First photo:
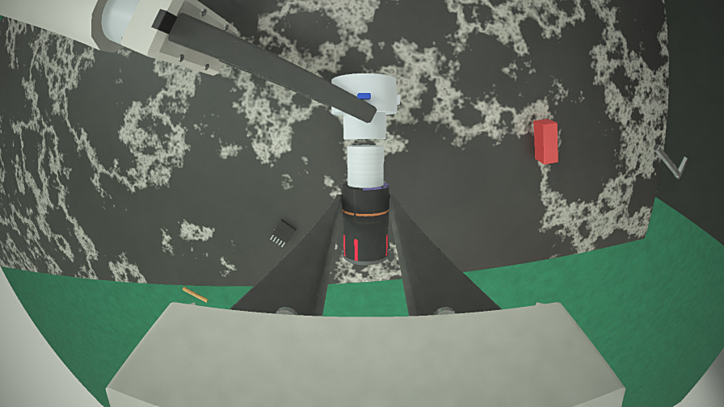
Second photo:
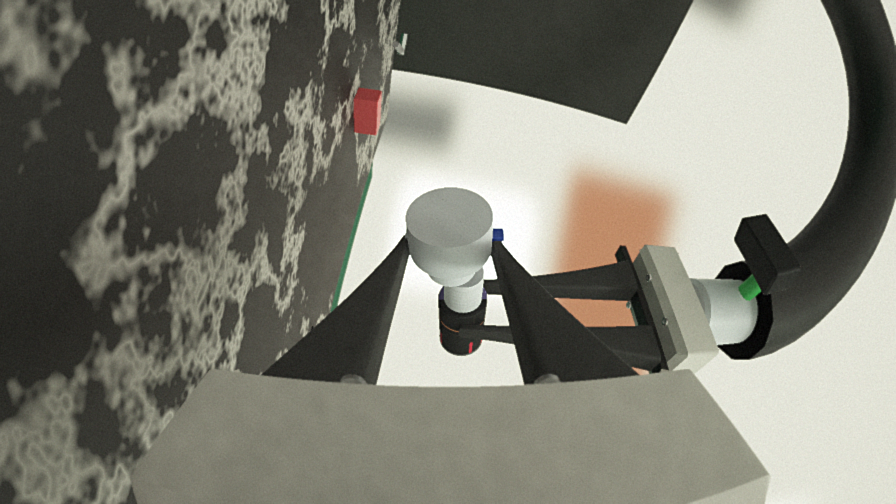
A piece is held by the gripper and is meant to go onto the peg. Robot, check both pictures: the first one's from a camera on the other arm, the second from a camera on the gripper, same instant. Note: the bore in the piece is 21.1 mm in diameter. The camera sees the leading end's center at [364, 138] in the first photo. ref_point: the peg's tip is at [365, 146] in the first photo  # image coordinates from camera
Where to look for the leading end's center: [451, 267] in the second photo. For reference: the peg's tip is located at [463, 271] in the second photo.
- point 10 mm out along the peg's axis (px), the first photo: [365, 128]
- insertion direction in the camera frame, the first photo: [0.00, 0.97, 0.22]
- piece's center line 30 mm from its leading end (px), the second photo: [449, 223]
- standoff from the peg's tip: 3.9 mm
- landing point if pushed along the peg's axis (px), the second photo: [451, 272]
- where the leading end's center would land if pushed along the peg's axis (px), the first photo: [364, 145]
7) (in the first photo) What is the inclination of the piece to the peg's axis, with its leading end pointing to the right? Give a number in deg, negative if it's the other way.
+1
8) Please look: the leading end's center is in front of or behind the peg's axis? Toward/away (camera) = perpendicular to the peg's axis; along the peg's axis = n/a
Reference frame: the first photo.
behind
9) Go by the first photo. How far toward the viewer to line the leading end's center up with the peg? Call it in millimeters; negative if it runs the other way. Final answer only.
+6.4
